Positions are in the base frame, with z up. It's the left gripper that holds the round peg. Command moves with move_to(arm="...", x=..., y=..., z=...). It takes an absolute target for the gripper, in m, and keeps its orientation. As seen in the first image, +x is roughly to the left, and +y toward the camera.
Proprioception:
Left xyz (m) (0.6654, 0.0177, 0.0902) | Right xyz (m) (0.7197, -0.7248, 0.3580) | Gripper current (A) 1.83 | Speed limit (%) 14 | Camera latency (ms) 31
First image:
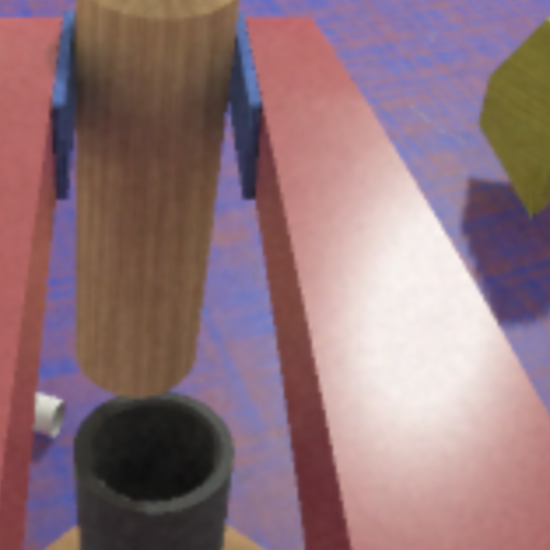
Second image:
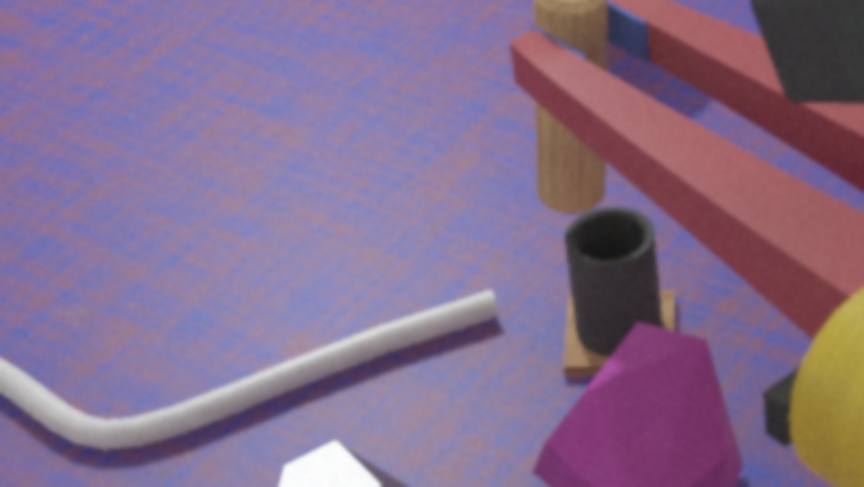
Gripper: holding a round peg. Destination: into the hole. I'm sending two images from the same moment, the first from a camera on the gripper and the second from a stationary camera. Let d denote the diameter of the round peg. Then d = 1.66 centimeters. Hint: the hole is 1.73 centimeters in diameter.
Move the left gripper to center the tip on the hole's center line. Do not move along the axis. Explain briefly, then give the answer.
Now at (0.6654, 0.0177, 0.0902)
Move by (-0.0023, 0.0102, 0.0000)
x: 0.6654 - 0.0023 = 0.6631
y: 0.0177 + 0.0102 = 0.0279
z: 0.0902 + 0.0000 = 0.0902
Answer: move_to(arm="left", x=0.6631, y=0.0279, z=0.0902)
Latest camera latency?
31 ms
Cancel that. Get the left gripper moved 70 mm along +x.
move_to(arm="left", x=0.7354, y=0.0177, z=0.0902)
